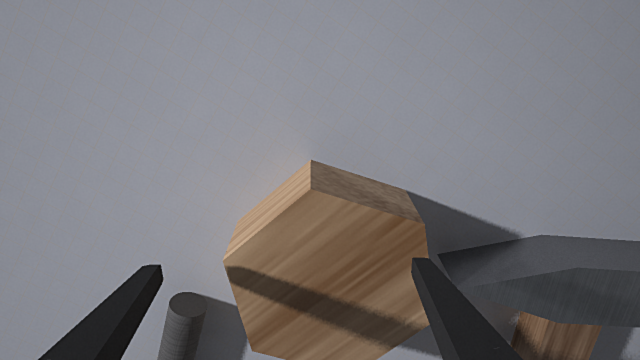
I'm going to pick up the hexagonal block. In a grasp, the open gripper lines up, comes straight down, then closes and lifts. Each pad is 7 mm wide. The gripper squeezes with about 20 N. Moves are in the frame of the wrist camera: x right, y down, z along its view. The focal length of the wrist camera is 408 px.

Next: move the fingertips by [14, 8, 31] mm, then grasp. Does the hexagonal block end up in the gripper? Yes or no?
Yes

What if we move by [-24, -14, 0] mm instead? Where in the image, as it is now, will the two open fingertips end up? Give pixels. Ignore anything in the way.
[87, 228] and [337, 221]

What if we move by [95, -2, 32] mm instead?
[435, 248] and [634, 242]

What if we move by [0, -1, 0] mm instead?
[162, 268] and [411, 262]
